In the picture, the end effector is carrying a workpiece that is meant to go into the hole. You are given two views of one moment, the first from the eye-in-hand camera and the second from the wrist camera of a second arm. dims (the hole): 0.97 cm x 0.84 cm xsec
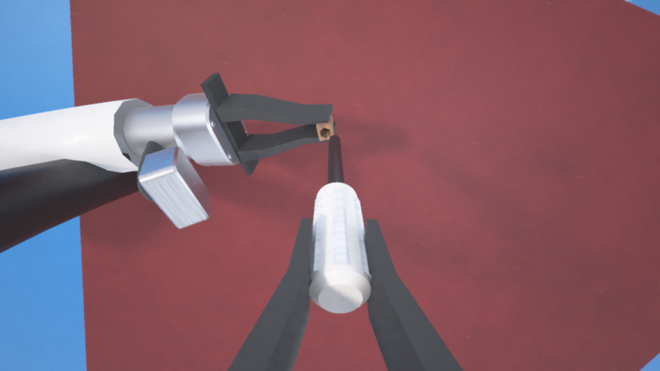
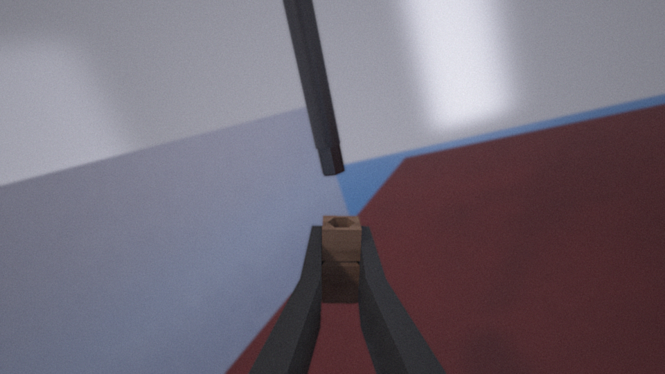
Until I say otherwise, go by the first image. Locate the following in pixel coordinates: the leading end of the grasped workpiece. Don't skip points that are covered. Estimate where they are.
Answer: (334, 139)

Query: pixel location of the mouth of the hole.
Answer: (325, 133)

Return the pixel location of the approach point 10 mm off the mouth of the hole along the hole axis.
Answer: (325, 140)

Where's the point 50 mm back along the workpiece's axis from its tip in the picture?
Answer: (335, 170)

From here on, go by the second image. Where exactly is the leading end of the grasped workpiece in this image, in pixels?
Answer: (333, 173)

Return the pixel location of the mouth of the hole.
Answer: (341, 222)

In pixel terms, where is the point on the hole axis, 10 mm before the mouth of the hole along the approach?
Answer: (341, 195)

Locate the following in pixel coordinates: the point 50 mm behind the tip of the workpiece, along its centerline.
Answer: (301, 19)

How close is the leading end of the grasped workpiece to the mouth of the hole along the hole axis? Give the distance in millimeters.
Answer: 16.0 mm

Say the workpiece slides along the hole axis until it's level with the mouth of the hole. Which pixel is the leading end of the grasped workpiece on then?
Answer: (332, 214)

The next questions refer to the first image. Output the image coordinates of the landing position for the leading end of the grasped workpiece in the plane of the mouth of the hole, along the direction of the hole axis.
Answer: (333, 128)

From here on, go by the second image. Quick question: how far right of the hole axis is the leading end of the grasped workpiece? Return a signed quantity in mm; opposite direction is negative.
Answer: -3.1

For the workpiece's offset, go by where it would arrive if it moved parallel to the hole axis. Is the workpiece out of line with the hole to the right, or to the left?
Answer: left

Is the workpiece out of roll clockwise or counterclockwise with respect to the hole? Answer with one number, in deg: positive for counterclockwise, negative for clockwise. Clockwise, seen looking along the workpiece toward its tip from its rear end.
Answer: -21

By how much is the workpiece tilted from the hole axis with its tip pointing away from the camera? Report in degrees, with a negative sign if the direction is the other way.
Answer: 0

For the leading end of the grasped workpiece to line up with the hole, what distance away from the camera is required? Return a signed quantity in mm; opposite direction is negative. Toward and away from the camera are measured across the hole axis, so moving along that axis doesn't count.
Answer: -7.2

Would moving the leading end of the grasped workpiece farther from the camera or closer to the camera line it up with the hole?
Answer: Closer

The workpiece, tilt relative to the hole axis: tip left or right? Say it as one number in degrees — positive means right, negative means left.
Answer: 13

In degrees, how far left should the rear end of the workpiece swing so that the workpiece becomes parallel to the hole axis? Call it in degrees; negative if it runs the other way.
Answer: -13

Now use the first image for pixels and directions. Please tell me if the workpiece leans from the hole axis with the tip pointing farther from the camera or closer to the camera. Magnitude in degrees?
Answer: Farther, 13 deg

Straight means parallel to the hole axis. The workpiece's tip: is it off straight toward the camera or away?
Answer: Away, by 13°.

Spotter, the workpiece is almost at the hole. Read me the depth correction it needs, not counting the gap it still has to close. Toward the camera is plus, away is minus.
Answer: -3.8 mm

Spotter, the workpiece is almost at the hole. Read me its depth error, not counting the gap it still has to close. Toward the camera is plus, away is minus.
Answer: +3.8 mm
